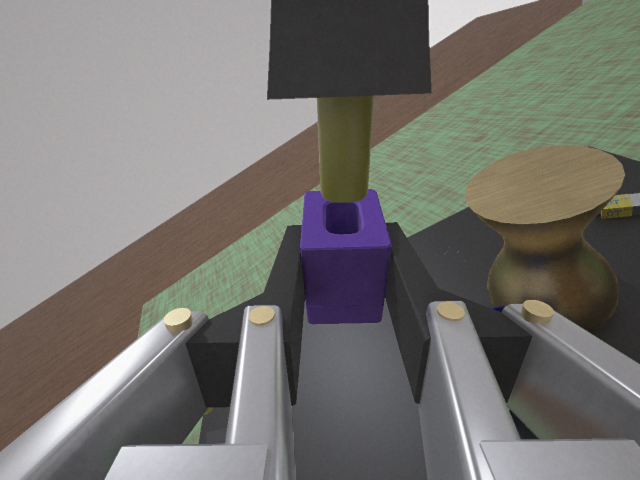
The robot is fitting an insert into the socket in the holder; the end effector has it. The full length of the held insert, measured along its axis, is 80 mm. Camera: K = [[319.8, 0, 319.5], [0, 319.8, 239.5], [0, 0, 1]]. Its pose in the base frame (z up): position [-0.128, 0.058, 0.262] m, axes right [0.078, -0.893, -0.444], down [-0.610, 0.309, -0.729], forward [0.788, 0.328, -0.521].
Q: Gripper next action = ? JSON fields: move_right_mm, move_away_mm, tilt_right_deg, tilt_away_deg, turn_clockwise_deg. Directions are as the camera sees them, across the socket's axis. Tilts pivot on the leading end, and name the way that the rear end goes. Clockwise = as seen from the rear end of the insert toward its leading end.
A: {"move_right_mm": 0.0, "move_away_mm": 14.8, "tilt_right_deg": 0, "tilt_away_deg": 0, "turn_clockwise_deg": 0}
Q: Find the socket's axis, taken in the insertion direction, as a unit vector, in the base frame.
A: [0.00, 0.41, -0.91]
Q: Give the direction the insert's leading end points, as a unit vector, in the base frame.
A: [0.00, 0.41, -0.91]
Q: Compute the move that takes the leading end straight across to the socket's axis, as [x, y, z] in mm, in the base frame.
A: [14.8, 0.2, 0.1]
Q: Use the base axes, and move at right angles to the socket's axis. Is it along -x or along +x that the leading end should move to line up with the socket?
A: +x
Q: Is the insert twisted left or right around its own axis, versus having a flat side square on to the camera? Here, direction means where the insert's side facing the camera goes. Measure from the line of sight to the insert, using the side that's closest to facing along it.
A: Right
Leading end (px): (342, 183)
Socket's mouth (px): (342, 214)
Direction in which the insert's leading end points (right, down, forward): [0.04, 0.79, 0.61]
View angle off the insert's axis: 62°
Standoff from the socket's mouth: 17.7 mm
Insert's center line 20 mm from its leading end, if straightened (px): (343, 81)
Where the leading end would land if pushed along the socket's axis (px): (342, 247)
